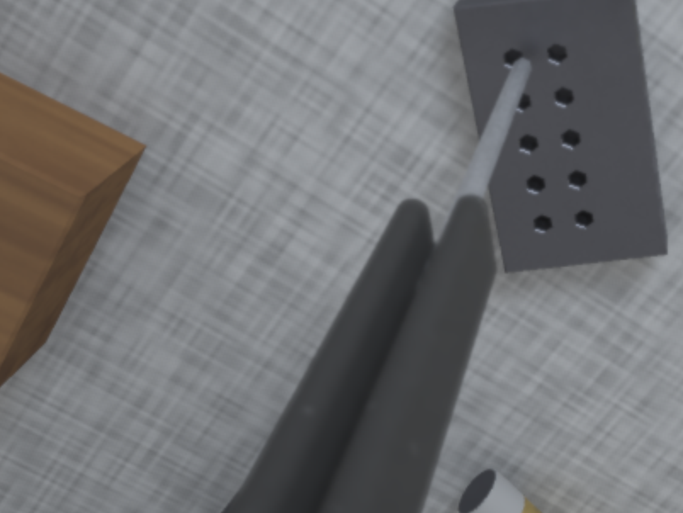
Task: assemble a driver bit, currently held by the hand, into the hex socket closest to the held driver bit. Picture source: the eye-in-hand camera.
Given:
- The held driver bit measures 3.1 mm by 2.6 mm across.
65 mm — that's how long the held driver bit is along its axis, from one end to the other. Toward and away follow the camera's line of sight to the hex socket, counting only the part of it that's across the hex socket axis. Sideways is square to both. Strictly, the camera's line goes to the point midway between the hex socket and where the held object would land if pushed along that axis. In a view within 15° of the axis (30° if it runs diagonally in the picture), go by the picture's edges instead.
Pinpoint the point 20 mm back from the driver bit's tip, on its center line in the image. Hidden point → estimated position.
[503, 113]
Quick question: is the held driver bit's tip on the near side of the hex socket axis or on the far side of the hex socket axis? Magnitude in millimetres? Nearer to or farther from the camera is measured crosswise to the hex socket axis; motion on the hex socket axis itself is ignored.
1 mm to the near side
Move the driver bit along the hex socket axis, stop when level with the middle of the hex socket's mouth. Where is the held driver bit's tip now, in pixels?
[526, 57]
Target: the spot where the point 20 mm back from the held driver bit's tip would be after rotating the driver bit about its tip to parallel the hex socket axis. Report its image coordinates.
[502, 114]
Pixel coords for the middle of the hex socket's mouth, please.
[513, 58]
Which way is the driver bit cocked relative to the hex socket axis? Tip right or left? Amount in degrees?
0°
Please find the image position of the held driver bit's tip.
[522, 65]
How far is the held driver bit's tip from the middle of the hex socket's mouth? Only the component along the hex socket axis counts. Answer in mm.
4 mm
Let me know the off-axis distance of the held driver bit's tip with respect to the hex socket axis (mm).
2
